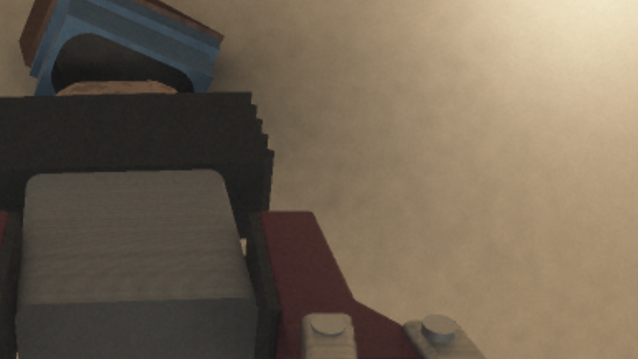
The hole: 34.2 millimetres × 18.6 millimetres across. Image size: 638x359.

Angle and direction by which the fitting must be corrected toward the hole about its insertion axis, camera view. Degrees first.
24° clockwise

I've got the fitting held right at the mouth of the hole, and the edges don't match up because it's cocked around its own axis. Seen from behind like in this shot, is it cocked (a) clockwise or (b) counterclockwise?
b

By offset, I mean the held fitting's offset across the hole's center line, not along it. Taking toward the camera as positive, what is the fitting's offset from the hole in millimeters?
-3 mm

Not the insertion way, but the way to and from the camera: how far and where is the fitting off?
3 mm too far from the camera

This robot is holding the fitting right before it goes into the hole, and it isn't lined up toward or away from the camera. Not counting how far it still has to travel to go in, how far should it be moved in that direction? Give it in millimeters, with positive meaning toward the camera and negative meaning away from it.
+3 mm

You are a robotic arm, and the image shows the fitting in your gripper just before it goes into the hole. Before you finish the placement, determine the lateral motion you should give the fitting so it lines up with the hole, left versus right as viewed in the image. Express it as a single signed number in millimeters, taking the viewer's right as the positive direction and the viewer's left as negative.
+1 mm

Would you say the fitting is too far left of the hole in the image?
Yes

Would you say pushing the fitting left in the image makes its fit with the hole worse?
Yes

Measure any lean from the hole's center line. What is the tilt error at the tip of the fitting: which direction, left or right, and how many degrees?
Left, 3°

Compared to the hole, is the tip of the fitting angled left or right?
Left.

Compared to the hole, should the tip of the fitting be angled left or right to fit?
Right.

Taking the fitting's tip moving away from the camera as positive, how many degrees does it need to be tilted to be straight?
2°
